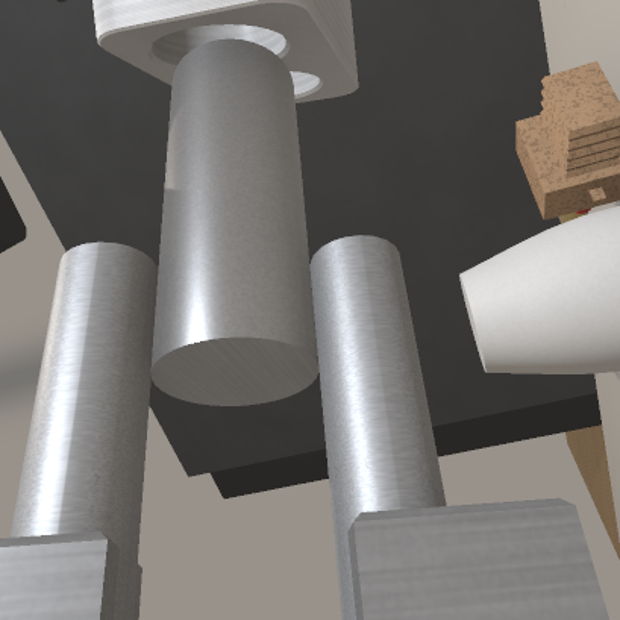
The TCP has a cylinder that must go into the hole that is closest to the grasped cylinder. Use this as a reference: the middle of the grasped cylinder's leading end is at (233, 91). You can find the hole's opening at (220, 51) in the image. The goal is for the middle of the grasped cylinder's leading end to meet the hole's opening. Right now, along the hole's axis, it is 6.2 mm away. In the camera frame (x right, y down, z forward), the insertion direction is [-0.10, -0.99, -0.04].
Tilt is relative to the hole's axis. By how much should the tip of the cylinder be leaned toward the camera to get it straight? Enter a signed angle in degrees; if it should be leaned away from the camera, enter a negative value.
35°

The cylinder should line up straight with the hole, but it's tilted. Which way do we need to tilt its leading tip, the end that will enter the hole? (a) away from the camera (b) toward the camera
b

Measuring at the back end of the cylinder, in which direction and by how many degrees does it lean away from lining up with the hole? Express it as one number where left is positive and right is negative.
+4°

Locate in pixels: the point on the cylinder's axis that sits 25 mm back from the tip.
(234, 198)

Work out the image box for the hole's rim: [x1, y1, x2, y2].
[152, 26, 285, 72]

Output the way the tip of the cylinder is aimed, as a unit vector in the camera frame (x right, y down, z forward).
[-0.08, -0.84, 0.54]

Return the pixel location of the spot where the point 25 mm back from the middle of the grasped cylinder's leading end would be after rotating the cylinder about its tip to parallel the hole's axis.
(248, 230)

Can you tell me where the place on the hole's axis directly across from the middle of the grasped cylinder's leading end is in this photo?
(223, 87)

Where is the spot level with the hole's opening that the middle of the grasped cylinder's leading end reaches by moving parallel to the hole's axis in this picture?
(230, 55)
